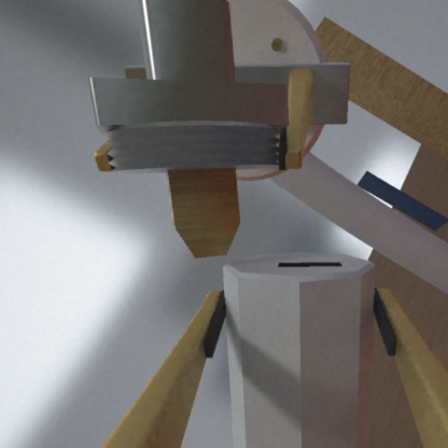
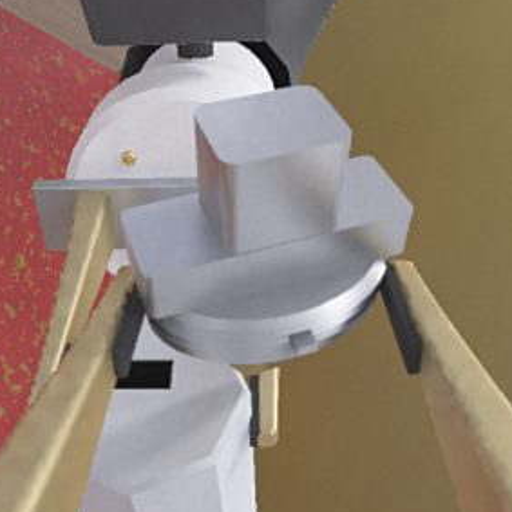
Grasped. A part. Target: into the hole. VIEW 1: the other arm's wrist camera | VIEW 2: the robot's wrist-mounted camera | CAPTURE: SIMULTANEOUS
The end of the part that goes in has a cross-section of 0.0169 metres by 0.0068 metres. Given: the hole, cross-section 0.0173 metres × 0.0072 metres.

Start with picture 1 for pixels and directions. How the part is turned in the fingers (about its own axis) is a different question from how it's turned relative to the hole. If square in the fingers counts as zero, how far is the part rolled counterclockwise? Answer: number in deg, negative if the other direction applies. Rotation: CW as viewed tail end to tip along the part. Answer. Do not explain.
21
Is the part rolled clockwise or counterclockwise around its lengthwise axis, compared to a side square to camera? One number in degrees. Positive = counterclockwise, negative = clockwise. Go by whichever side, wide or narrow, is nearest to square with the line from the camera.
8
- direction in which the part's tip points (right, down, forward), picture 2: [-0.01, 0.71, 0.71]
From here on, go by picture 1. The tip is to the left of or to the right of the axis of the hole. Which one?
left
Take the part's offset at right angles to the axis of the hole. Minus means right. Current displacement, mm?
27 mm
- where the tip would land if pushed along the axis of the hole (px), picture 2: [262, 372]
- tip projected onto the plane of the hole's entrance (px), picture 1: [210, 265]
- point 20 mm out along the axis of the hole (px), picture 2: [114, 313]
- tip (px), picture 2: [262, 364]
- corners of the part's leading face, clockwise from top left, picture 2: [240, 364], [278, 352], [284, 365], [245, 377]
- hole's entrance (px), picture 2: [130, 374]
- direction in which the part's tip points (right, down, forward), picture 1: [0.05, 0.96, 0.27]
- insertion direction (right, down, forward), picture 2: [0.03, 0.69, 0.72]
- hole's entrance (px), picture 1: [309, 264]
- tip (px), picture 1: [210, 255]
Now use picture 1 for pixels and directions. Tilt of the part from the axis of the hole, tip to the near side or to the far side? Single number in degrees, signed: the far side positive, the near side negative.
1
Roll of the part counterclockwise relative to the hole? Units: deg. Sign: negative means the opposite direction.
21
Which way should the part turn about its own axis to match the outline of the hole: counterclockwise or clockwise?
clockwise
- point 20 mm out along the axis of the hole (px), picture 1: [309, 189]
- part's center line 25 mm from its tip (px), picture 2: [265, 280]
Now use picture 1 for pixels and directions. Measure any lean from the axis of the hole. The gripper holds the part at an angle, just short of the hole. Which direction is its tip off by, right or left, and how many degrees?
Right, 2 degrees
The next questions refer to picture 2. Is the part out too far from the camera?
No
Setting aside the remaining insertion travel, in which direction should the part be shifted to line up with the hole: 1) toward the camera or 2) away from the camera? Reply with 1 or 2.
2
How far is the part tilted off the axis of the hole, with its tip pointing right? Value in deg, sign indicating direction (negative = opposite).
-2
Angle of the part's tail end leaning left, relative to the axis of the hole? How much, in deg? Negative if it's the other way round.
-2
